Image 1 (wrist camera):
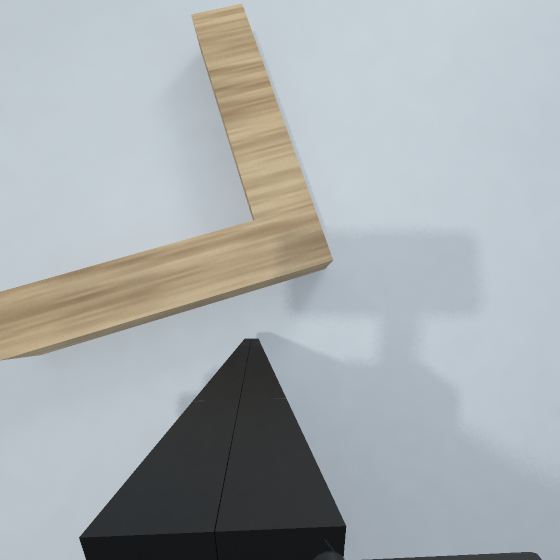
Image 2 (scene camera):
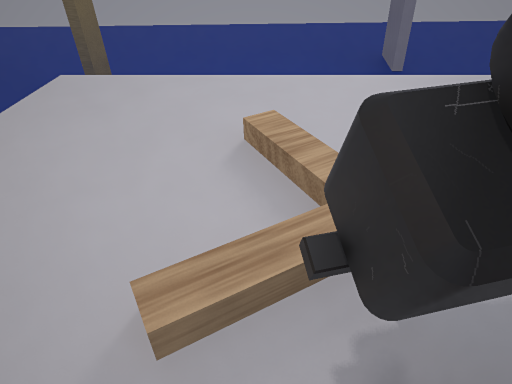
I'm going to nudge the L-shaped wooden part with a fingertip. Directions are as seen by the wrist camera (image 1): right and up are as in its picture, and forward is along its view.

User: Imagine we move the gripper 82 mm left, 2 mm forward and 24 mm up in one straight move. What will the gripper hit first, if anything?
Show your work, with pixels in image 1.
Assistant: Path of the gripper's tip: (252, 351) to (74, 298)
Height above the table: 11 mm to 11 mm
After 39 mm, a finger hits the L-shaped wooden part at (160, 313).
Answer: The L-shaped wooden part

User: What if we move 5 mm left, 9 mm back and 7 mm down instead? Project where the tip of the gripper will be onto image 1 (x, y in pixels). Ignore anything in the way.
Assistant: (238, 376)

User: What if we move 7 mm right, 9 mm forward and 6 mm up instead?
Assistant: (269, 333)
